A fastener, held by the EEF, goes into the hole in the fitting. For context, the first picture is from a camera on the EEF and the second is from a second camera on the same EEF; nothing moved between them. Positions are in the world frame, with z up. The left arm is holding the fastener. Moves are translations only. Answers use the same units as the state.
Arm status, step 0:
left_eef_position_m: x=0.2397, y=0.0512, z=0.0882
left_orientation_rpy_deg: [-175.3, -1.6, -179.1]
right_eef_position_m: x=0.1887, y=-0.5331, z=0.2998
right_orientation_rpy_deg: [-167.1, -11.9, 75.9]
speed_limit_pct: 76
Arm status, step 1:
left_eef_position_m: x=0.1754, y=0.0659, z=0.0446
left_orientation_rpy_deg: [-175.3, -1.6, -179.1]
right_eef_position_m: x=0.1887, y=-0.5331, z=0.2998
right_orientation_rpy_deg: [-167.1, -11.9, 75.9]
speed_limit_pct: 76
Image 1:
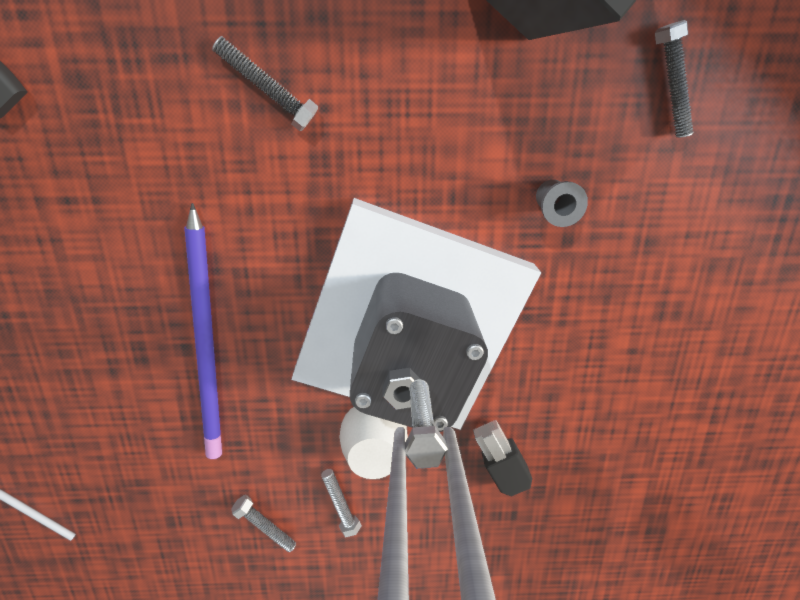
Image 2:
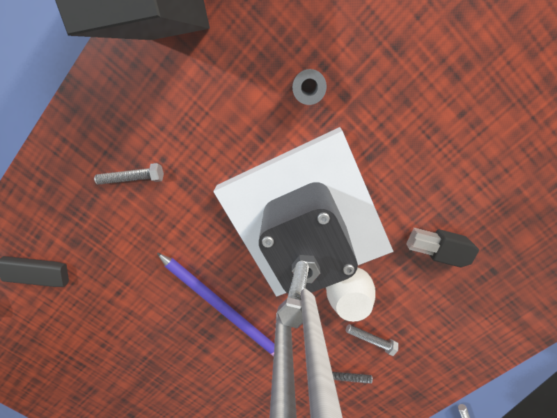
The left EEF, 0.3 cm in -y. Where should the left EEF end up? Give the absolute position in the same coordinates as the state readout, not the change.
x=0.1754, y=0.0629, z=0.0446
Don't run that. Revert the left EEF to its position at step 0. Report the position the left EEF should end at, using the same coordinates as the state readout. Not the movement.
x=0.2397, y=0.0512, z=0.0882
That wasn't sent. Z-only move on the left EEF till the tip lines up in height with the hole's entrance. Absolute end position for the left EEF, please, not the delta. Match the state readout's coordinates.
x=0.1754, y=0.0659, z=0.0370
